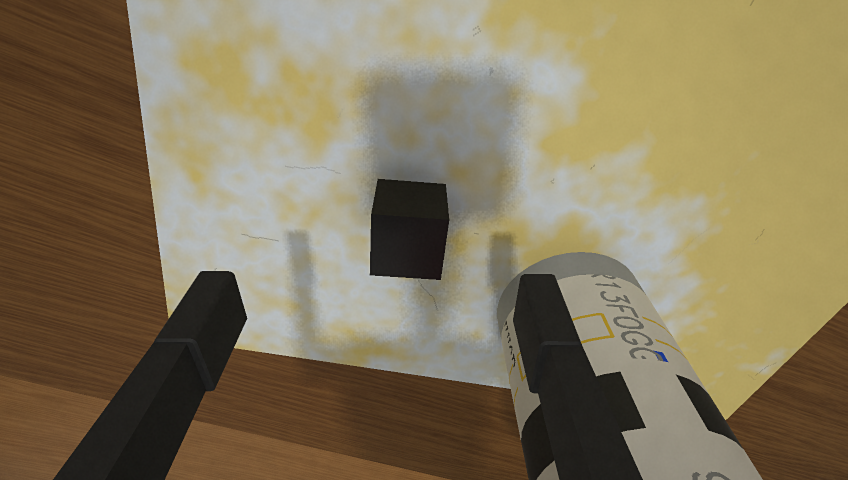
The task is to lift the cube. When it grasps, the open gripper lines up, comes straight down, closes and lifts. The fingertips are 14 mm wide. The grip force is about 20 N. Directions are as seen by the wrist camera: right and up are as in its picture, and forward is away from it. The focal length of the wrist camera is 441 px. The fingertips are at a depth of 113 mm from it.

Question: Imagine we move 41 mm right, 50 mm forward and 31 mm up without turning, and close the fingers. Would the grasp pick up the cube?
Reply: No

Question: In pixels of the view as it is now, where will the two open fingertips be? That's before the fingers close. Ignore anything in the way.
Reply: (409, 193) and (599, 195)
